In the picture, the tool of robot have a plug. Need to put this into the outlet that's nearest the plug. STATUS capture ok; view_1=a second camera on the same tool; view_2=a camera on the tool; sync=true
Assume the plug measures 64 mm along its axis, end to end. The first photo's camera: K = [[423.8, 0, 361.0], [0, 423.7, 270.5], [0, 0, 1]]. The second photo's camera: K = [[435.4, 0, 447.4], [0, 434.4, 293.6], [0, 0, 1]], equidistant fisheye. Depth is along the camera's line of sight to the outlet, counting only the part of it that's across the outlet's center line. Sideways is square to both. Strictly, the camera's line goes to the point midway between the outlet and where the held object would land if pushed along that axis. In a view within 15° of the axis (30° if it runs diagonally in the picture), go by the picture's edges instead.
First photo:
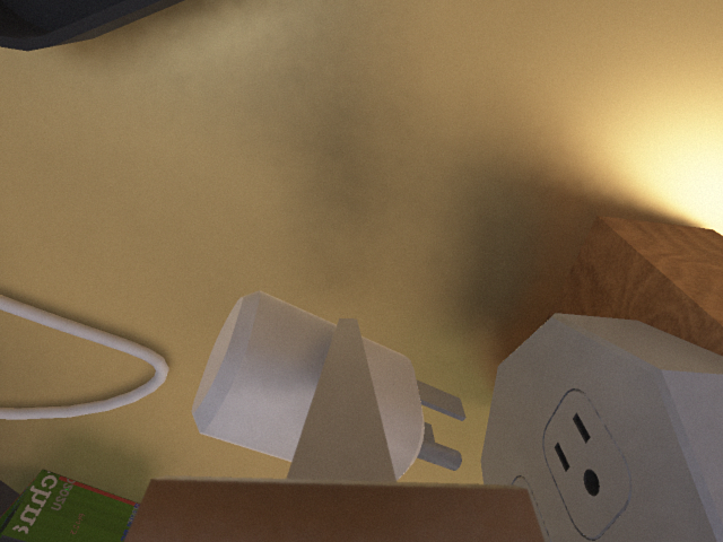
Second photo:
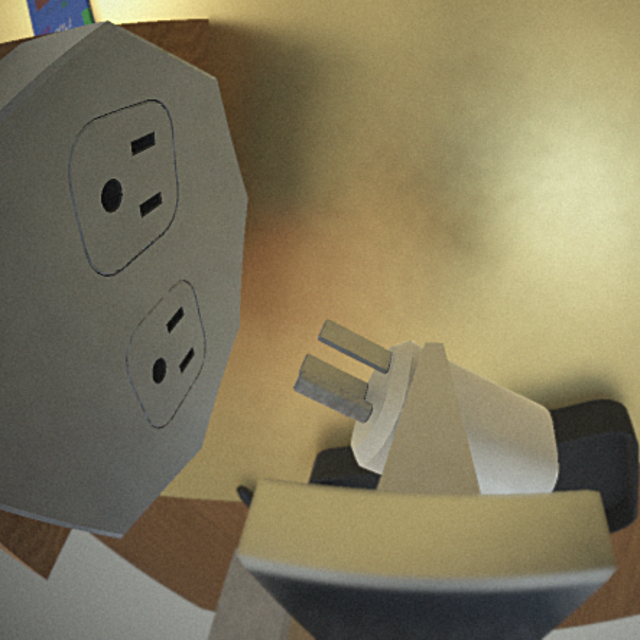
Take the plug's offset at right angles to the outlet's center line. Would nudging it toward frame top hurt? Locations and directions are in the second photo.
Yes
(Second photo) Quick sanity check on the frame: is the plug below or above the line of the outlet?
Above
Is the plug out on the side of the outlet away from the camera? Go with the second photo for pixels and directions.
Yes
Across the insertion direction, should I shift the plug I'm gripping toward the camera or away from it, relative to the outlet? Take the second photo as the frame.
I should shift it toward the camera.
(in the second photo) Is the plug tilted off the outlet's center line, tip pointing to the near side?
Yes
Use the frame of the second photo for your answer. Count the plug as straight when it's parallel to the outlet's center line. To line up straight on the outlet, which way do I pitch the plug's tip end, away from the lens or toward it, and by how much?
Away from the lens, 18°
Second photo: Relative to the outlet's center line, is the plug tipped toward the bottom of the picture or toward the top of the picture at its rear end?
Down
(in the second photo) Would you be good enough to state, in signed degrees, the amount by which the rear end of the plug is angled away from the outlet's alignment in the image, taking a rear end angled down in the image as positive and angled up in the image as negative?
+17°
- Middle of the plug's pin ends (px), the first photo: (451, 440)
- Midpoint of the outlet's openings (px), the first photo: (580, 460)
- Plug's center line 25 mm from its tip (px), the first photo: (371, 409)
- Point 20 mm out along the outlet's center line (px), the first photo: (506, 456)
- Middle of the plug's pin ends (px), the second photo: (305, 361)
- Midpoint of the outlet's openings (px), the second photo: (171, 354)
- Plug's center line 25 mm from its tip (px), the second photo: (403, 409)
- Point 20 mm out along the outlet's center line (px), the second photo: (245, 370)
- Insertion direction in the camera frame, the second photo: [-0.99, -0.14, -0.05]
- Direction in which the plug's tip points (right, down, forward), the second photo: [-0.84, -0.47, -0.26]
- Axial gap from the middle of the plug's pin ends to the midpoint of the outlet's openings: 33 mm
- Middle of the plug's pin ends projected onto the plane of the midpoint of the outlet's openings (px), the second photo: (179, 337)
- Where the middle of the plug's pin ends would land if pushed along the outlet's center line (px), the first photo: (569, 446)
